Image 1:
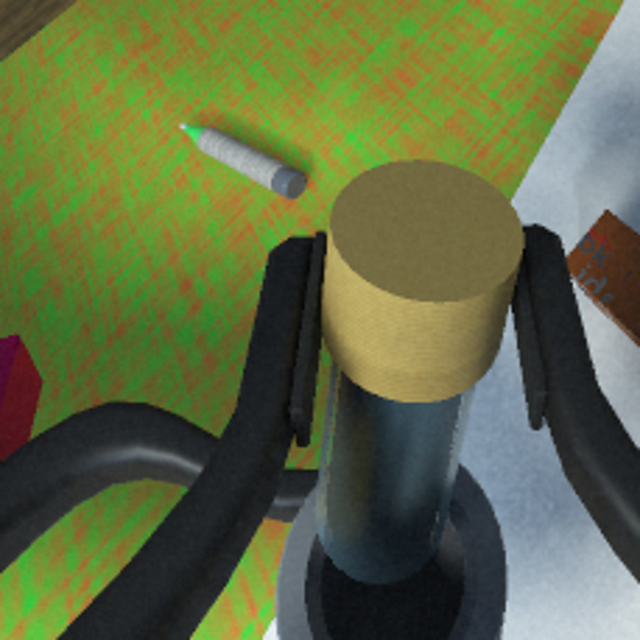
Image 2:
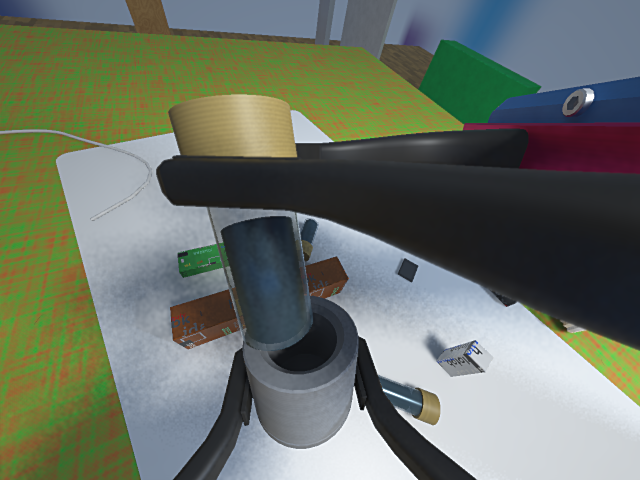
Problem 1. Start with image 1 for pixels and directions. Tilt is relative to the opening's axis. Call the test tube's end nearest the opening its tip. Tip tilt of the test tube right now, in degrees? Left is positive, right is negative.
+9.1°

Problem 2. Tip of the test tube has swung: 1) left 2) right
1

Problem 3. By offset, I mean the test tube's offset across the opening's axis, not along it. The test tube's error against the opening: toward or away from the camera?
Away

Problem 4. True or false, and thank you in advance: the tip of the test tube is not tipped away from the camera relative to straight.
True

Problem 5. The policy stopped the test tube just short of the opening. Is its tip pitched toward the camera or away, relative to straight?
Its tip is pitched toward the camera.

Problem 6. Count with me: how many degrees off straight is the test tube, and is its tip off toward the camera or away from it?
7.0 degrees, toward the camera.

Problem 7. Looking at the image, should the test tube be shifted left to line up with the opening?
No
